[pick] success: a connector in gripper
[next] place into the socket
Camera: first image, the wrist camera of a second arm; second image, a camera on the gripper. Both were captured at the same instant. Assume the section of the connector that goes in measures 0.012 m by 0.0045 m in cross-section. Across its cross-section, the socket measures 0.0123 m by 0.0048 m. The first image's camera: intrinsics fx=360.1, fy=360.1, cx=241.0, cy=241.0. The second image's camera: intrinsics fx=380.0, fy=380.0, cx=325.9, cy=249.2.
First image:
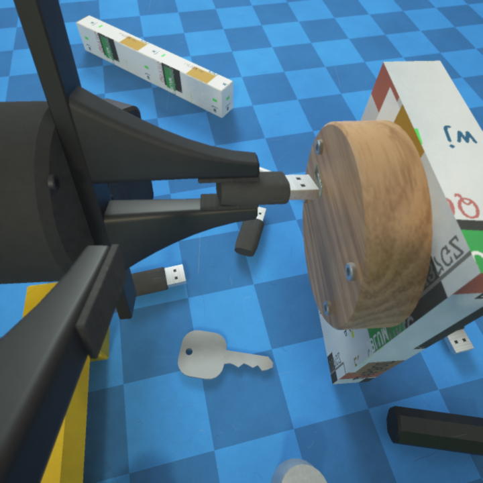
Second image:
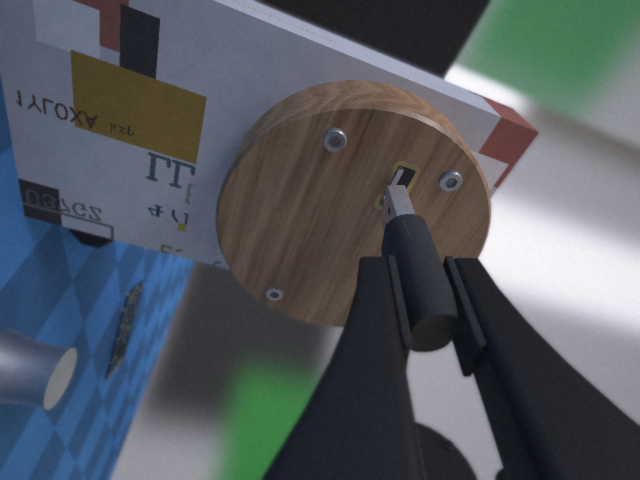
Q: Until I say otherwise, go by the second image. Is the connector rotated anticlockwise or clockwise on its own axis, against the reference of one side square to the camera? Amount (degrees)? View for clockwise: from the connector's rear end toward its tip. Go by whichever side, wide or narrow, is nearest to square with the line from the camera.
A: clockwise, 21°
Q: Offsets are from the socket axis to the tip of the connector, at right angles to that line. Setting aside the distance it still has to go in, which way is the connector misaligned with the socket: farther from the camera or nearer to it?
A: Farther
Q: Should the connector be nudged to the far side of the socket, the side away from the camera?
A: No
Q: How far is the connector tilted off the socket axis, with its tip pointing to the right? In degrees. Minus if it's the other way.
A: -2
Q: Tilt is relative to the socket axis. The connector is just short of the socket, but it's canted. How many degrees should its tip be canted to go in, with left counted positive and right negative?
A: -2°
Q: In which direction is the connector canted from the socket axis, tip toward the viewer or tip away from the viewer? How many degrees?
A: toward, 9°
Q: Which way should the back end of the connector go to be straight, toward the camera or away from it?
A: Toward the camera, by 9°.
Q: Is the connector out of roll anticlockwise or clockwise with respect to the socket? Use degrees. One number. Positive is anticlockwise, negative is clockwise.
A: +19
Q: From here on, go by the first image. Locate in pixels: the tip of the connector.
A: (313, 186)
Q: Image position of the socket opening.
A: (318, 180)
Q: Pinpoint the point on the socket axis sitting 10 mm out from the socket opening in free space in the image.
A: (293, 181)
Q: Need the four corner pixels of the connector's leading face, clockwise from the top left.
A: (309, 174), (319, 189), (317, 199), (306, 183)
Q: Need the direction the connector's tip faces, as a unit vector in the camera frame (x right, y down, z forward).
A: [0.97, -0.06, 0.22]
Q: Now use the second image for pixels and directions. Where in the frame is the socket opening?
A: (396, 188)
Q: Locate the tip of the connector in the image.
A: (392, 203)
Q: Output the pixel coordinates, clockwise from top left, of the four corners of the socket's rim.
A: (399, 164), (416, 170), (394, 210), (377, 205)
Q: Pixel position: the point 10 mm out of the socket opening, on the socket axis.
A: (402, 210)
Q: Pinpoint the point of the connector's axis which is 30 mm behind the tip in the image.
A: (422, 300)
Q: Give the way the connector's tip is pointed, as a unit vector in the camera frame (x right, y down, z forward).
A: [-0.08, -0.72, 0.69]
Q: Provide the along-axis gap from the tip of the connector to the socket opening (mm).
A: 3 mm
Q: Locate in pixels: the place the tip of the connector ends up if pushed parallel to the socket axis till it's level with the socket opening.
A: (390, 198)
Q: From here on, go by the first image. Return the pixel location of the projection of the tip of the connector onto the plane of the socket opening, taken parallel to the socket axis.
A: (319, 186)
